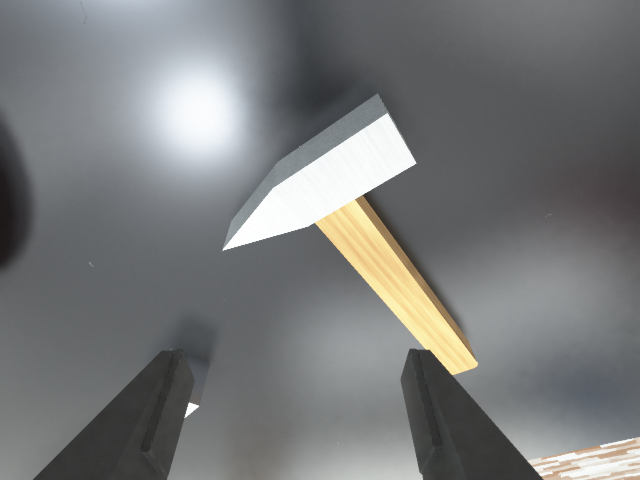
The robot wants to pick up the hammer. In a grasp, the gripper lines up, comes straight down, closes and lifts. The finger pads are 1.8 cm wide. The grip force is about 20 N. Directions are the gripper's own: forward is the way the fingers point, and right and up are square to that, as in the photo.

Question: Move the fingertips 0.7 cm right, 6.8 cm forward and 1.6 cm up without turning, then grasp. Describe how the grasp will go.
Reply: The fingers miss it, and close on air.

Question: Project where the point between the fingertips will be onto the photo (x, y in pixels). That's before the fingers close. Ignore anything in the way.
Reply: (318, 206)

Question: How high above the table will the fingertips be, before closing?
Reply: 2.9 cm
